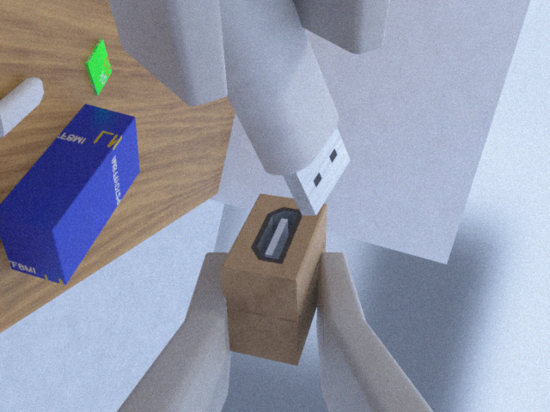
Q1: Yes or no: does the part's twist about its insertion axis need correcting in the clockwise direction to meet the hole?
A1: No
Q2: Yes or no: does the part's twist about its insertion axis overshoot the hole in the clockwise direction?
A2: Yes
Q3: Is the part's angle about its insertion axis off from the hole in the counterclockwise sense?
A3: No.
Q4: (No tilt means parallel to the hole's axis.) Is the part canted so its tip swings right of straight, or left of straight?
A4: Right
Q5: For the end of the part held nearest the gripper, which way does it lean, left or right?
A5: left
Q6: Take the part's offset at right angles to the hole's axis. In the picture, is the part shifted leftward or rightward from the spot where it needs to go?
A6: It's shifted rightward.
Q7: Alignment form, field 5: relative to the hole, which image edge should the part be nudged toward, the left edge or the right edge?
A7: Left edge
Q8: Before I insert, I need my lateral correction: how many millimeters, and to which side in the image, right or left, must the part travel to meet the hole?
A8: 8 mm, left
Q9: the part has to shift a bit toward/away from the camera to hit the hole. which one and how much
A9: away, 8 mm
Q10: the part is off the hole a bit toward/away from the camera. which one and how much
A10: toward, 8 mm
